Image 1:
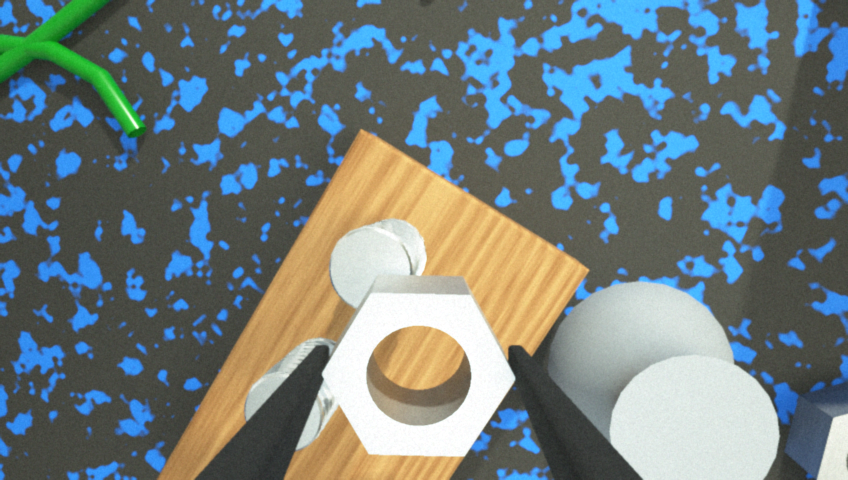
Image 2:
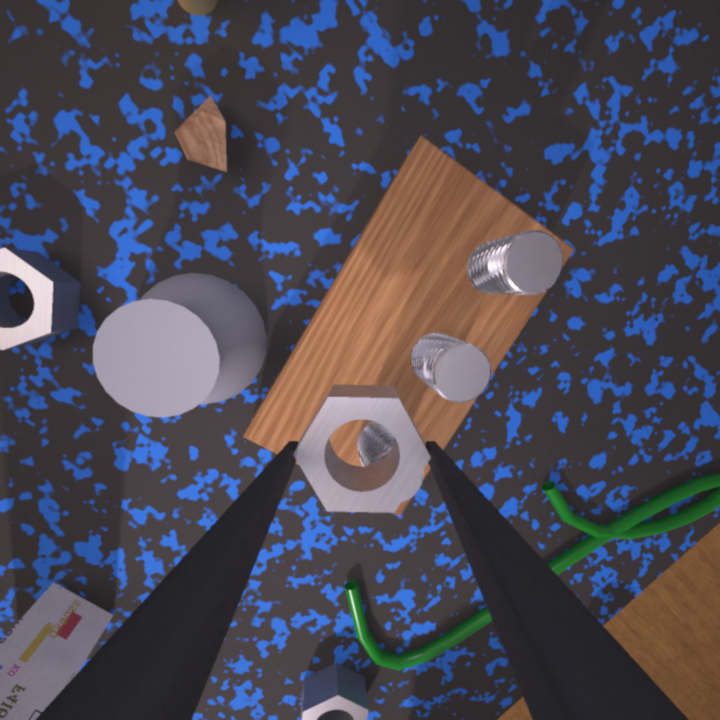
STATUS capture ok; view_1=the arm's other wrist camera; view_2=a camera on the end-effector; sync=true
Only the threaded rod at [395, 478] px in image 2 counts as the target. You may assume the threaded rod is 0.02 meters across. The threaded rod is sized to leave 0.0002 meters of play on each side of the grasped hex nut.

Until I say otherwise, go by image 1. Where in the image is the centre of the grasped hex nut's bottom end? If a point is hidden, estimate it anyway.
x=418, y=345
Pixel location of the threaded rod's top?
x=369, y=270
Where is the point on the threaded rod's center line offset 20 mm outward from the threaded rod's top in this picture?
x=348, y=286
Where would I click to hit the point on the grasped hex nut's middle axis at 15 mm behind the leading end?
x=418, y=372
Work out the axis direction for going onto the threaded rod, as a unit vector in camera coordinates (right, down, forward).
[0.11, -0.08, 0.99]
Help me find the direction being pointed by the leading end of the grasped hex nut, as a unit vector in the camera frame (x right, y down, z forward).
[0.00, -0.13, 0.99]
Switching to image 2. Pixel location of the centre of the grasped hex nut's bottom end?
x=362, y=435
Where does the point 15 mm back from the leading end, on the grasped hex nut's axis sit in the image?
x=362, y=453
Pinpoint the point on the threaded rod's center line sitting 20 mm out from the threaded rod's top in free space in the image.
x=409, y=512
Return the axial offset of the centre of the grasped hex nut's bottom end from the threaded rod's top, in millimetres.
2.2 mm
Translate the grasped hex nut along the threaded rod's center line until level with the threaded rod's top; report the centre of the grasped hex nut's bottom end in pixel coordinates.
x=361, y=432
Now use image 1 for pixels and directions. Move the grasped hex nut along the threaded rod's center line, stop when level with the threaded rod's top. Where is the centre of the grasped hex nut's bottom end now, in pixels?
x=419, y=343
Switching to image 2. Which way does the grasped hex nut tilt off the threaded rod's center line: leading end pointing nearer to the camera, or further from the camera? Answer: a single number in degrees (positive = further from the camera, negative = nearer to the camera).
5
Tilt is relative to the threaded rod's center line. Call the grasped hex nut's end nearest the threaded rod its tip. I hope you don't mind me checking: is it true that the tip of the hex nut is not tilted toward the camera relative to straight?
Yes
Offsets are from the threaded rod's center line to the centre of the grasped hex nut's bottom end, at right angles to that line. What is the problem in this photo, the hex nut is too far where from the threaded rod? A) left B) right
A
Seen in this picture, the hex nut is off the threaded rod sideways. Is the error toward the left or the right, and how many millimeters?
Toward the left, 5.3 mm
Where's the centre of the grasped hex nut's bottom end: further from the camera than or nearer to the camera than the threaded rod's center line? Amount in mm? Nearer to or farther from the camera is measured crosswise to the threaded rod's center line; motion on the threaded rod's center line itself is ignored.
nearer, 19.1 mm
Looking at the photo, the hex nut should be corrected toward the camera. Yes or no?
No
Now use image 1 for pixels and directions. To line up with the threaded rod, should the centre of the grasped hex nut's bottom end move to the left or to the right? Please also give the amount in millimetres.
left, 11.3 mm
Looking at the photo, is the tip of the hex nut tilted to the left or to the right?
To the left.
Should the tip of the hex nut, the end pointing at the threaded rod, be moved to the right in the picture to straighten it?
Yes
